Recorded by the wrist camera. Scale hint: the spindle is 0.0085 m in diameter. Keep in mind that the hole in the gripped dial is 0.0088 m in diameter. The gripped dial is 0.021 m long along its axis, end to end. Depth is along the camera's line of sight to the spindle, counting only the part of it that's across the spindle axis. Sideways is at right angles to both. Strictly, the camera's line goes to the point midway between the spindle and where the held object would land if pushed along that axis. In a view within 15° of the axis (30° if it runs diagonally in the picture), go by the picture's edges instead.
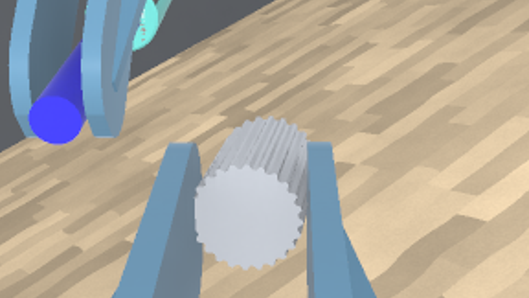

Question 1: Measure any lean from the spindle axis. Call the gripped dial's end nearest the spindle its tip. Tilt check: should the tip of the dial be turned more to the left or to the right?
left
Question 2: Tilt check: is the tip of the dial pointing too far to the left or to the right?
right
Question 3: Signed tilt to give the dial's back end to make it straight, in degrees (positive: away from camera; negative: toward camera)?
+1.5°
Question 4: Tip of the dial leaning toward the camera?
No
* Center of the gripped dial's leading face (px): (269, 162)
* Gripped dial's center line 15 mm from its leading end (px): (253, 199)
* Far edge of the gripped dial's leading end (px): (254, 201)
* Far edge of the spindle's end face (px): (48, 142)
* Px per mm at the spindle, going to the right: 6.4
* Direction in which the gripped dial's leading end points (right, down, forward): [0.07, -0.33, 0.94]
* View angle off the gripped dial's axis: 22.0 degrees
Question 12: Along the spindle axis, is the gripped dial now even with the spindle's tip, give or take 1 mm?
No
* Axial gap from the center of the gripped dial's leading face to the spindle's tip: 10.3 mm
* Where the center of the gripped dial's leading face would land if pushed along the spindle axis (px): (271, 137)
